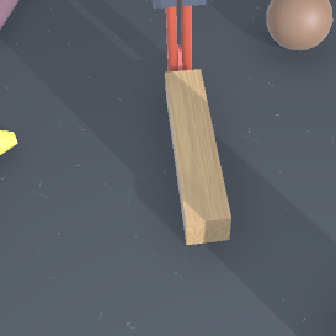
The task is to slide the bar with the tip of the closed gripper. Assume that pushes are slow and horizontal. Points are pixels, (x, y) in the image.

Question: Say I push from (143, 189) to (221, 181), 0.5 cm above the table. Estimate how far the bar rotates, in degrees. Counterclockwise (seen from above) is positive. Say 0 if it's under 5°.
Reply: 31
